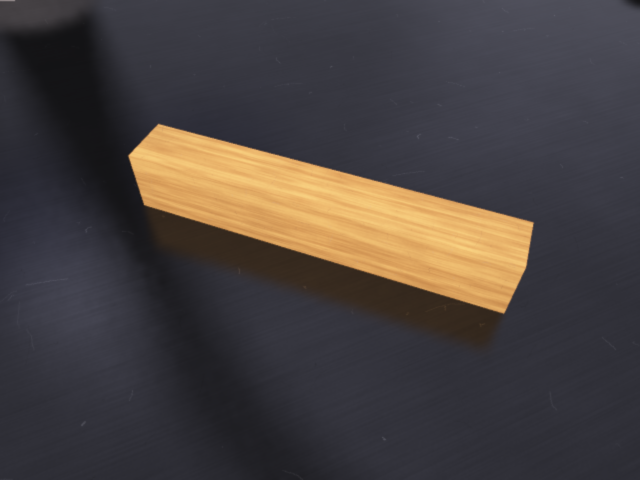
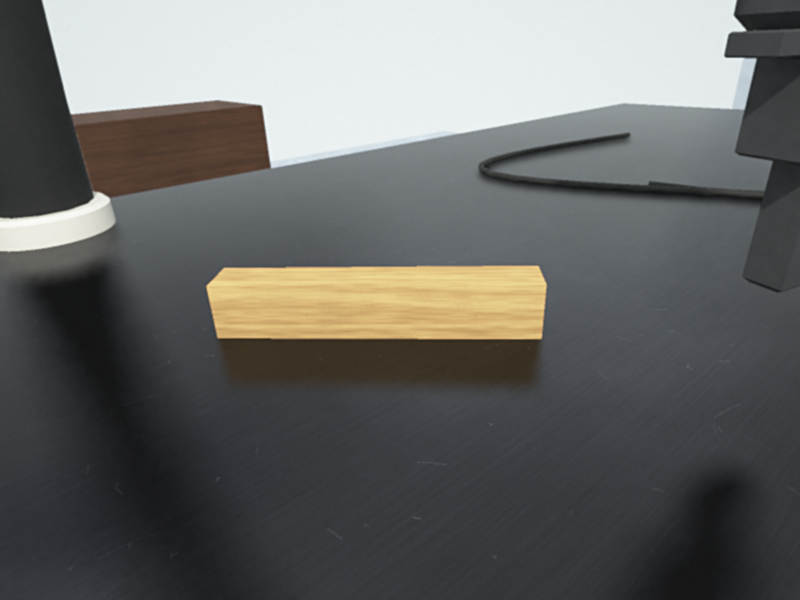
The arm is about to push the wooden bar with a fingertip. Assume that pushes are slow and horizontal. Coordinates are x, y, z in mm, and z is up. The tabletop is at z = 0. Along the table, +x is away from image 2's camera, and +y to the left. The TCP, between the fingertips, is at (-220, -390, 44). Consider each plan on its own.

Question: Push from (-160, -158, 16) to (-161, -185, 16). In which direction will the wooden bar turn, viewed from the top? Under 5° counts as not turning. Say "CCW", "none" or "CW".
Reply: none

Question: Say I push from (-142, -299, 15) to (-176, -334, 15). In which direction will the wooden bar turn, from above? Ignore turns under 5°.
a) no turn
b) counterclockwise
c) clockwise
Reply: c

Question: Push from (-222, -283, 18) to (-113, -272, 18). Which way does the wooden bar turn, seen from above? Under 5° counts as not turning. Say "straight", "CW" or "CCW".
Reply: CCW

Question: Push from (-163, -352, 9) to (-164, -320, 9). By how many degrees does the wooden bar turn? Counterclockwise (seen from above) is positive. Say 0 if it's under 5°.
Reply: 0

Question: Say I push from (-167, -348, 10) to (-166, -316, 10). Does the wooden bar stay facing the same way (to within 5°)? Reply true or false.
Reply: true

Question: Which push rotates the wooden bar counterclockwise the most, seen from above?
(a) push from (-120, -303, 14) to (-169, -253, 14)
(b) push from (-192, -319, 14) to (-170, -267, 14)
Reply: (b)

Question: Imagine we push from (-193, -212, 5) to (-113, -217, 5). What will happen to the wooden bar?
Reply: It slides, and turns clockwise by about 45° (seen from above).

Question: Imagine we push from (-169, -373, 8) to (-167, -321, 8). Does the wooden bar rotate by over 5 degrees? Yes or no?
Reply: No

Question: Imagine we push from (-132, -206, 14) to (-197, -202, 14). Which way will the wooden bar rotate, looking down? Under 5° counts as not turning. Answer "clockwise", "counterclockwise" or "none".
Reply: counterclockwise

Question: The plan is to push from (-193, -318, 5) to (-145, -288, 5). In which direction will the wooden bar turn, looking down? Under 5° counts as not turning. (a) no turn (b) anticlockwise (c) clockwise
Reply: b

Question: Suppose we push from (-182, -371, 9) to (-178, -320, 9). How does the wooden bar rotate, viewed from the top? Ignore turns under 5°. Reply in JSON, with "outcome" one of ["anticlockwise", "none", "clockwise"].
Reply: {"outcome": "none"}

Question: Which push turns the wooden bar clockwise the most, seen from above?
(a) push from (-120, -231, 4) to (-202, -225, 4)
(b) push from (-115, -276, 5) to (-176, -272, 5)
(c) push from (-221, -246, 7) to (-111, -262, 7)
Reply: (b)
